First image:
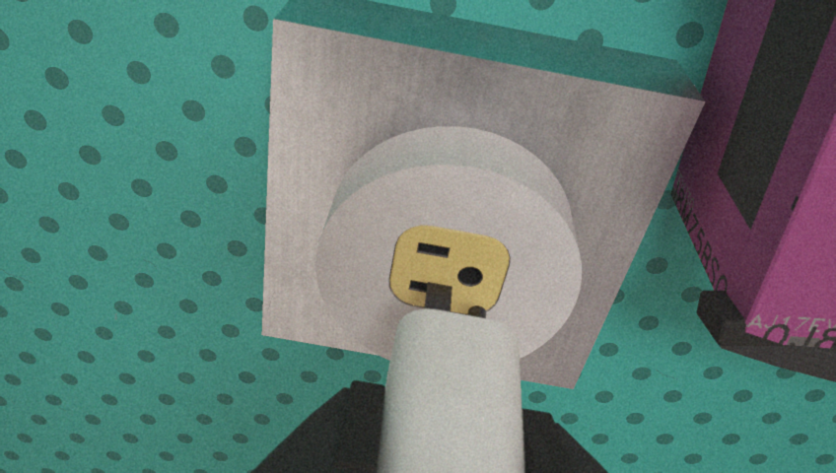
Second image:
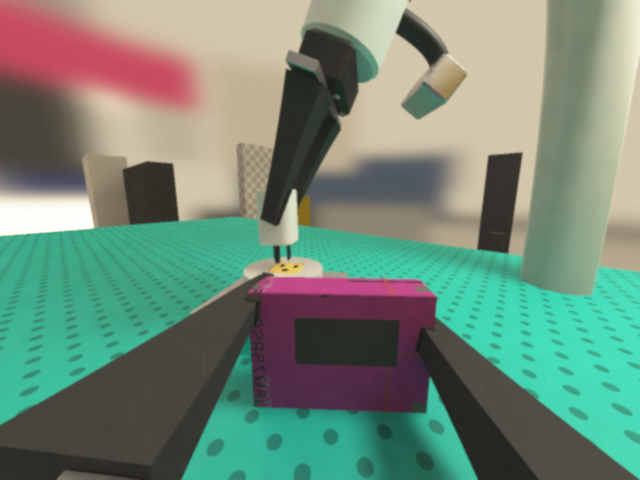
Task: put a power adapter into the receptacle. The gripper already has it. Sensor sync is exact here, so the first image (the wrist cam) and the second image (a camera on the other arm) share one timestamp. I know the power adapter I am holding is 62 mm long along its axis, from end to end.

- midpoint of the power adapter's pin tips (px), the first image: (454, 306)
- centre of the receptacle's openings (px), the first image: (448, 272)
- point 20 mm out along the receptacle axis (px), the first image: (444, 325)
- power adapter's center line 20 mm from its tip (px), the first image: (450, 365)
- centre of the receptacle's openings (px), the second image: (287, 267)
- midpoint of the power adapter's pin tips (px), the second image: (280, 260)
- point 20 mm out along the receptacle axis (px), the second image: (286, 246)
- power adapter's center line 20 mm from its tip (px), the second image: (279, 238)
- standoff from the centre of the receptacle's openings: 7.1 mm
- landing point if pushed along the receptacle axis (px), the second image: (280, 268)
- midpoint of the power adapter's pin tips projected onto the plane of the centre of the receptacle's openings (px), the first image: (455, 289)
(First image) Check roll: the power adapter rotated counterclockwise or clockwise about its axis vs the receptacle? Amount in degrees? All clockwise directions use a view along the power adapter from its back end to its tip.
0 deg
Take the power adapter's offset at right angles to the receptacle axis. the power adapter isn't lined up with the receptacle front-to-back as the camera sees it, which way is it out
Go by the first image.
back, away from the camera
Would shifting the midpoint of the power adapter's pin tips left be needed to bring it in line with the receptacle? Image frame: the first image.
yes
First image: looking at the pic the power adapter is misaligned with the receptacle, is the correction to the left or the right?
to the left
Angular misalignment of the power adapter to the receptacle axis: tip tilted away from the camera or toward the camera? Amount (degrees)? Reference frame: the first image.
2 deg toward
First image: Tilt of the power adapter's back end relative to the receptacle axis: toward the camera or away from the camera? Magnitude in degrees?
2 deg away
